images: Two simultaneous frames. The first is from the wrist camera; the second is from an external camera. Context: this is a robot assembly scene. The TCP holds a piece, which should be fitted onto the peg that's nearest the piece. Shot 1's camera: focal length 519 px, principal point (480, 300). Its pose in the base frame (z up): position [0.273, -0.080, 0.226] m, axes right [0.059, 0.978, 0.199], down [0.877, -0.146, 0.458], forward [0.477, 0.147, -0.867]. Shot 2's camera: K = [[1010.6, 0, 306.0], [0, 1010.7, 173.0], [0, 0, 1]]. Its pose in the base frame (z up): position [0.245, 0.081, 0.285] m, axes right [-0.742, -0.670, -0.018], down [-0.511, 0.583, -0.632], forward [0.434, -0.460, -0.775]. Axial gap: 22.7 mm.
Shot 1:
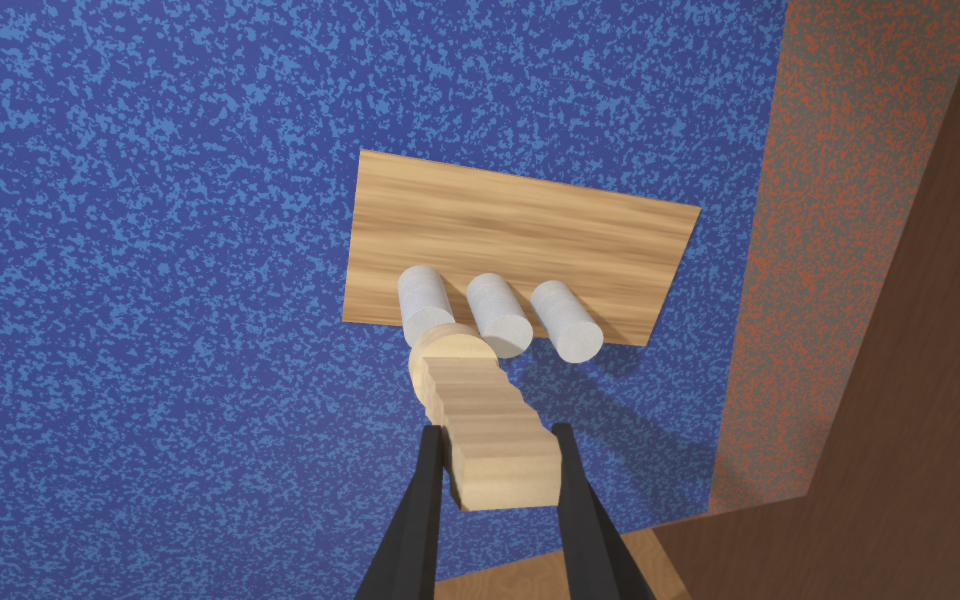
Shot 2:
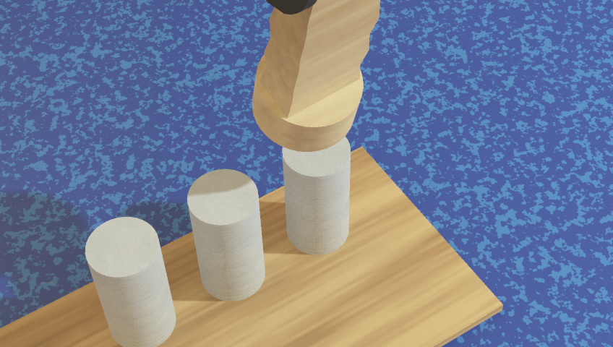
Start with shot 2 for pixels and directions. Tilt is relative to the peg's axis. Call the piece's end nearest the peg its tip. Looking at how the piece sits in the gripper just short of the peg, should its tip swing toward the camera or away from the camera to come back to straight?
Its tip should swing 12° toward the camera.

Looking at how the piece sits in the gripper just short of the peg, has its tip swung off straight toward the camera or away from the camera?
Its tip has swung 12° away from the camera.

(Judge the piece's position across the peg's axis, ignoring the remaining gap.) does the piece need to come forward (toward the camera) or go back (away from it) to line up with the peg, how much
back, 2.7 mm

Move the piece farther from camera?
Yes

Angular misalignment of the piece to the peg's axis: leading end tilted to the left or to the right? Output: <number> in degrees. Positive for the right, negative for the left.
-8

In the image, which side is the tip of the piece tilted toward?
Left
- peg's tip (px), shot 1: (430, 330)
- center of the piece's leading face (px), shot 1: (449, 362)
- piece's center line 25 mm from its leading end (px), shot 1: (463, 388)
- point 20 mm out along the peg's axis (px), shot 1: (436, 358)
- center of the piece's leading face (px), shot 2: (303, 106)
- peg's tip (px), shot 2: (316, 150)
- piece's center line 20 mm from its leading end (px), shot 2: (312, 69)
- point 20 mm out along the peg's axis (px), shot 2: (315, 106)
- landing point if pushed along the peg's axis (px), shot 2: (305, 156)
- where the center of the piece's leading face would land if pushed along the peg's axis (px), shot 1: (441, 330)

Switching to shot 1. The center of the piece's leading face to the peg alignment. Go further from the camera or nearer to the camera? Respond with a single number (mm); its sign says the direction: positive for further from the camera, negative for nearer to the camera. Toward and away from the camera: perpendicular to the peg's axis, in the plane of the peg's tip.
-1.3

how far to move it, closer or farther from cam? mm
closer, 1.3 mm

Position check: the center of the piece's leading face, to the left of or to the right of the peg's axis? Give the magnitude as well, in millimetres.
right, 4.3 mm

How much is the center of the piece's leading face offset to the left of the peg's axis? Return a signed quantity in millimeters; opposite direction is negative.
-4.3

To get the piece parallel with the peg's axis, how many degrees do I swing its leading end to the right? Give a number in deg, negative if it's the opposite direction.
5
